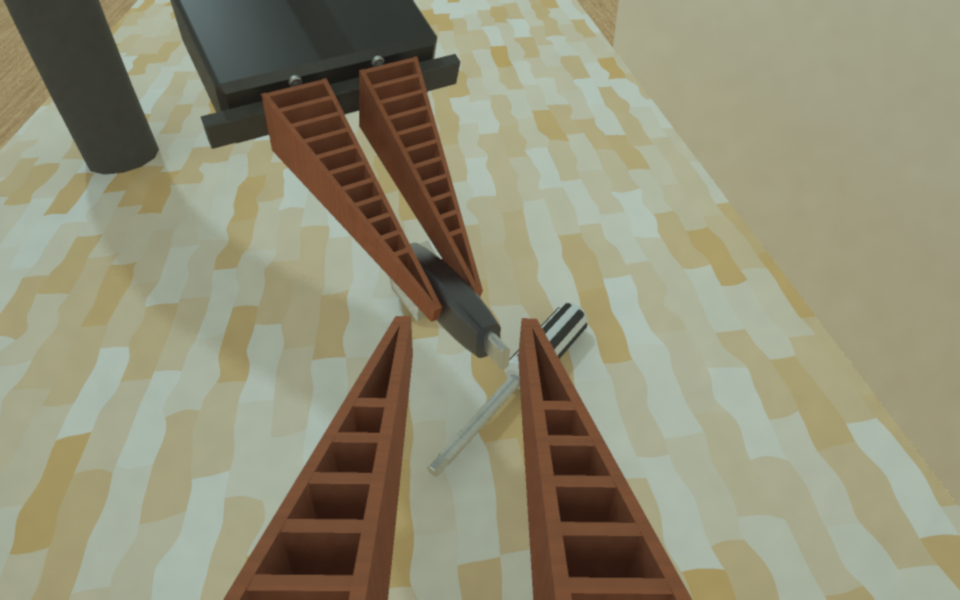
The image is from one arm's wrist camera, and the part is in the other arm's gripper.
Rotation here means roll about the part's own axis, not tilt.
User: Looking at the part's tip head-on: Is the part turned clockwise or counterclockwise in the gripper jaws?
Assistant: Clockwise
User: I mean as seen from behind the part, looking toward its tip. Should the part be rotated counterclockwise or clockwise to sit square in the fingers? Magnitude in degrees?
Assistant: Clockwise, 7 degrees
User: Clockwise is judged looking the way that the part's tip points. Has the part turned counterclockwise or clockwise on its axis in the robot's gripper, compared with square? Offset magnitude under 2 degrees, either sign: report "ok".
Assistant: Counterclockwise
